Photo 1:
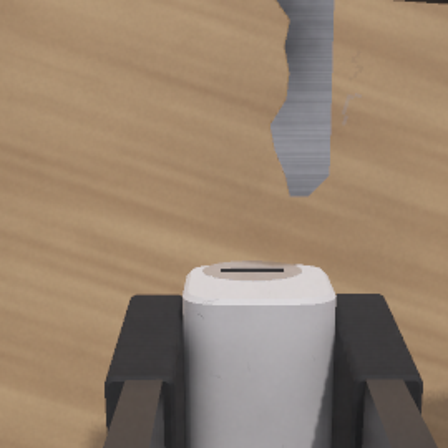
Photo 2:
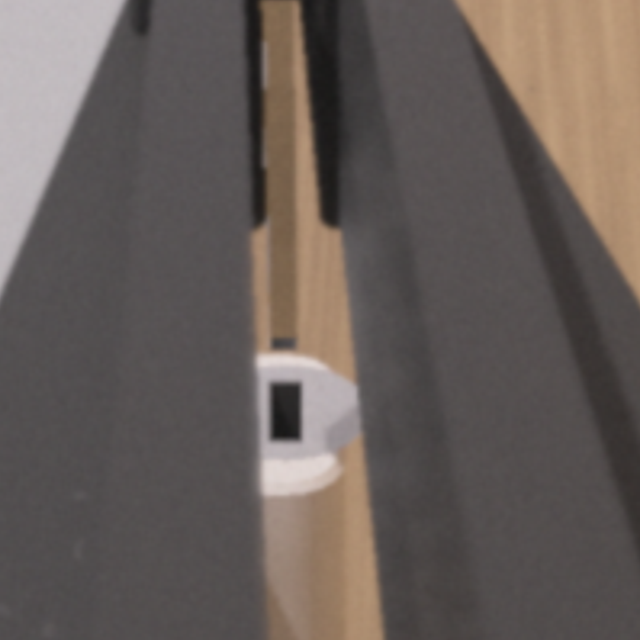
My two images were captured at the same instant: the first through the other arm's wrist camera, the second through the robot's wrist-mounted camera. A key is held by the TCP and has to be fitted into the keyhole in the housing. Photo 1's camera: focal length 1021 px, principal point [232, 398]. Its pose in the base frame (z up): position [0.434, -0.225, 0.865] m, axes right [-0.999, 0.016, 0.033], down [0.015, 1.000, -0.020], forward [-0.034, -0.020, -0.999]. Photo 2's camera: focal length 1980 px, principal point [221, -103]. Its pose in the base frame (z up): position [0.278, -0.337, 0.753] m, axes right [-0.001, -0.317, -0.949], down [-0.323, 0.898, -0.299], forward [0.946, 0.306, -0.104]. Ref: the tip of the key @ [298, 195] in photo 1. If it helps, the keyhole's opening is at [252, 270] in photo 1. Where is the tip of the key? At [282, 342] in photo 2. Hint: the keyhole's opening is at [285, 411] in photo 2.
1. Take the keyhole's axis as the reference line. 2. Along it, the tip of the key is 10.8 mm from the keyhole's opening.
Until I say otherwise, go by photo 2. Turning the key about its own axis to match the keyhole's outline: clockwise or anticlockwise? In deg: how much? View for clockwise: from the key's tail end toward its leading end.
2° clockwise
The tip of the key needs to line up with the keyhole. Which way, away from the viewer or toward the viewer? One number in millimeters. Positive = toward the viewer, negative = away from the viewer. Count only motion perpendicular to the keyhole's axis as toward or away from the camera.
-6.5
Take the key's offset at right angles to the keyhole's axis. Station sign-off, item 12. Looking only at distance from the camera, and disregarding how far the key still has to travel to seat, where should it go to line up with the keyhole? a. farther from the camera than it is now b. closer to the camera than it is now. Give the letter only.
a
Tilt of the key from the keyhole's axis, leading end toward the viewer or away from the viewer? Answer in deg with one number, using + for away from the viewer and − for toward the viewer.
0
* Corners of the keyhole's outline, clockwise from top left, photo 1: [220, 268], [283, 268], [284, 272], [220, 272]
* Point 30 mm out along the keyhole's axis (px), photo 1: [253, 53]
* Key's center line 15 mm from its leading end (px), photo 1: [300, 85]
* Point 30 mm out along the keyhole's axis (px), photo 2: [280, 94]
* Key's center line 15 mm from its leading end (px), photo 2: [280, 177]
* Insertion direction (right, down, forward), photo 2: [0.02, 0.95, 0.32]
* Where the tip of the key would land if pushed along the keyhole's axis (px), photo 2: [284, 455]
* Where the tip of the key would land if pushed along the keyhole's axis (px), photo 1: [296, 270]
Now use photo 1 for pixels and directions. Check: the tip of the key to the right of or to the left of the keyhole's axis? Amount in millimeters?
6.5 mm right
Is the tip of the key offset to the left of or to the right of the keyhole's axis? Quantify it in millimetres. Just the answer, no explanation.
6.5 mm right
